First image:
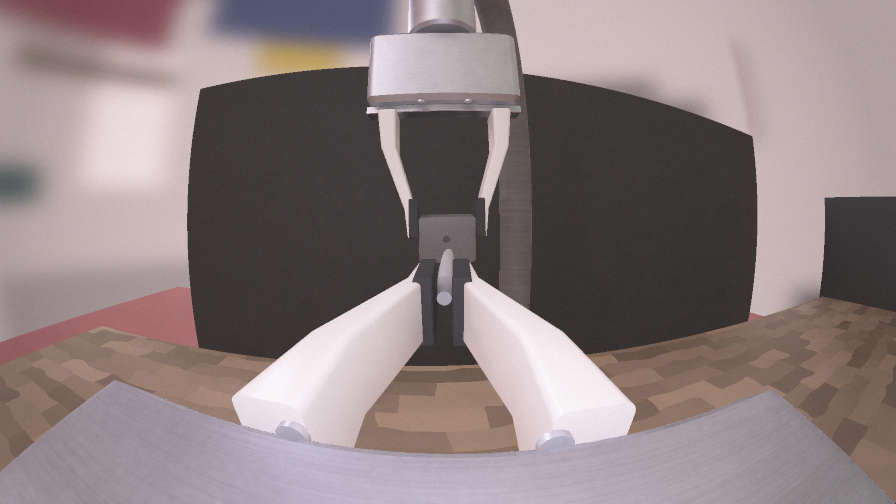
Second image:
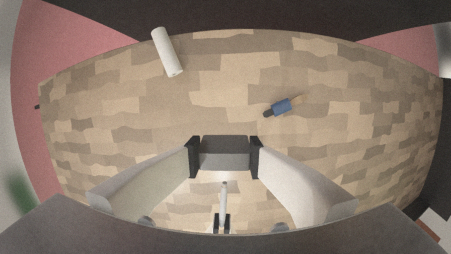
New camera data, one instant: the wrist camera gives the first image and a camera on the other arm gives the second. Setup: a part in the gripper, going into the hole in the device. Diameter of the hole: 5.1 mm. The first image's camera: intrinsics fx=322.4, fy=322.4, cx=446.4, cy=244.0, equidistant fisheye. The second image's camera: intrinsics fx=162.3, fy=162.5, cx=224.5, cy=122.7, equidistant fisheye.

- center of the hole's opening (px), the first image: (446, 239)
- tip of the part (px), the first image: (448, 252)
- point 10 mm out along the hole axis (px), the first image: (447, 241)
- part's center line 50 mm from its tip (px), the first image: (446, 277)
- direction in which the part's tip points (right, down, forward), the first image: [0.03, -0.21, 0.98]
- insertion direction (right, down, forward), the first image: [-0.04, -0.21, 0.98]
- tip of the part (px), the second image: (224, 182)
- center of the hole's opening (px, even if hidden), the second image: (224, 160)
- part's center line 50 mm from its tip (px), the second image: (222, 213)
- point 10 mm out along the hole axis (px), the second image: (224, 169)
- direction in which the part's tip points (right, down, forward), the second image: [0.05, -0.93, -0.35]
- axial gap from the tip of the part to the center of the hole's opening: 28.1 mm
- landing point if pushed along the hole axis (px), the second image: (224, 158)
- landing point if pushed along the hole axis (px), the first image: (446, 243)
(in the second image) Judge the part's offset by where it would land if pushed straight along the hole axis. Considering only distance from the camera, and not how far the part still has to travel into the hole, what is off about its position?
It is too far from the camera
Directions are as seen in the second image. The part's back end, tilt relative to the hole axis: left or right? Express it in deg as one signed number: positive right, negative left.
-4
